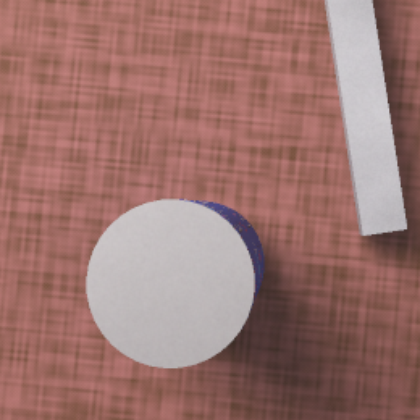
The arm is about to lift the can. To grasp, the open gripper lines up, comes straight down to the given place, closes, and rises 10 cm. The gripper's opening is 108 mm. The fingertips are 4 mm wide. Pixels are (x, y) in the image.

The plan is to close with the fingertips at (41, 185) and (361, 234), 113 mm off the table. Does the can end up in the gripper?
No
